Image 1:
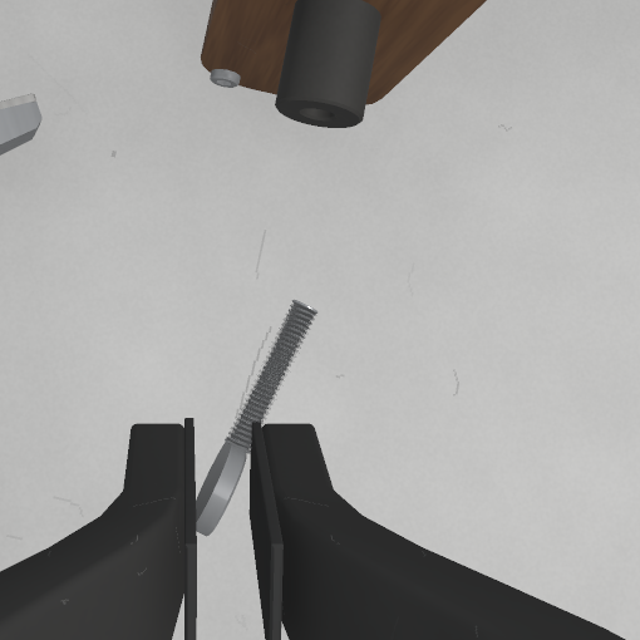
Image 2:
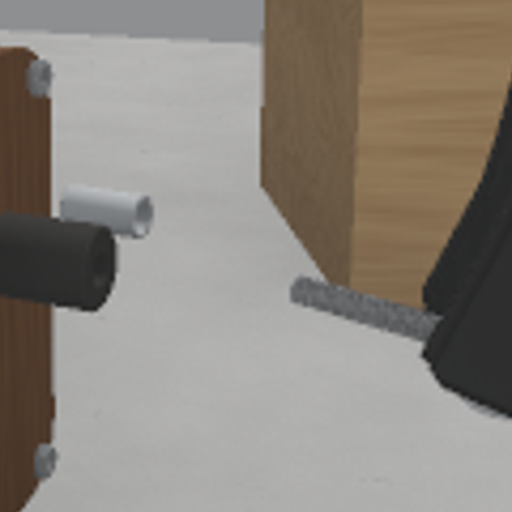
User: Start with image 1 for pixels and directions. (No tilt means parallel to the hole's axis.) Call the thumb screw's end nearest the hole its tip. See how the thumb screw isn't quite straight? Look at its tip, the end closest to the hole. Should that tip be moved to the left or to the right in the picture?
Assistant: Left

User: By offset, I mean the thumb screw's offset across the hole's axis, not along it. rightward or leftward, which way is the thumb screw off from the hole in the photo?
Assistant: rightward

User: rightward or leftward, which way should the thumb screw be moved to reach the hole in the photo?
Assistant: leftward
